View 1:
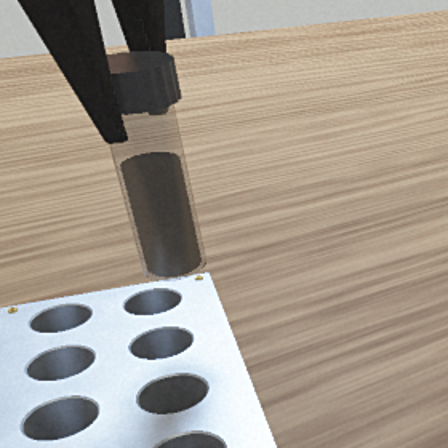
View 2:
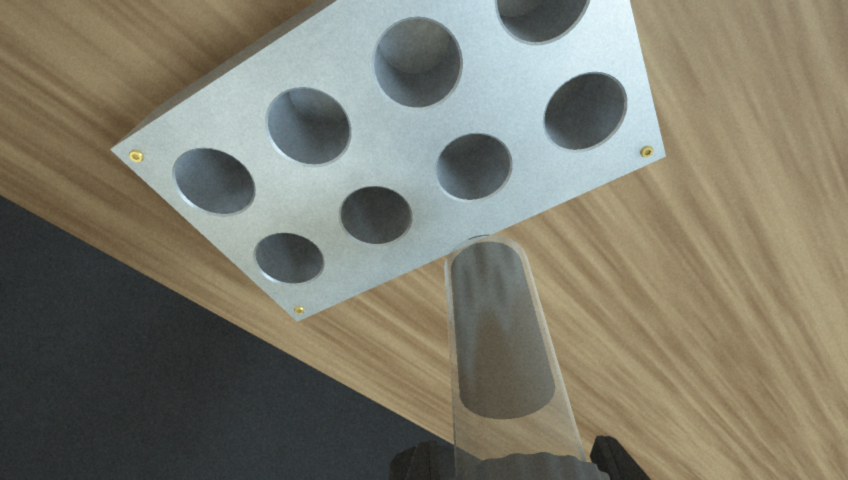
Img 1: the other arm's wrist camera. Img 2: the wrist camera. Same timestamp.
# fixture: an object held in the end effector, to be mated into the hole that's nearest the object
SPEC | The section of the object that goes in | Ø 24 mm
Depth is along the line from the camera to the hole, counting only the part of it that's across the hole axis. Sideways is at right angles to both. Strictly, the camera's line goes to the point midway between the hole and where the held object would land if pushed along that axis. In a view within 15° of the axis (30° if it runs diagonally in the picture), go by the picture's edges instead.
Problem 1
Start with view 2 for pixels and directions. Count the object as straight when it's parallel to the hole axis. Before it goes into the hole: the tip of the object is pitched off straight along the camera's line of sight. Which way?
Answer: Away from the lens
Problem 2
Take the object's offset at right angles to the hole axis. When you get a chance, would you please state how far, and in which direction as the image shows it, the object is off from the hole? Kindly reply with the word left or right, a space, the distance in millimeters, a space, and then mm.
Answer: left 3.8 mm
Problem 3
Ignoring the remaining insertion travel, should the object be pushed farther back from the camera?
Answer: No.
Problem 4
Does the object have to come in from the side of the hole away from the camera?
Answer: Yes
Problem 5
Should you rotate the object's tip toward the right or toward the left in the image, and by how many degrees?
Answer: Toward the left, 2°
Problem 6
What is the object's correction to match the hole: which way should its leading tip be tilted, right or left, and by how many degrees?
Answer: Left, 2 degrees
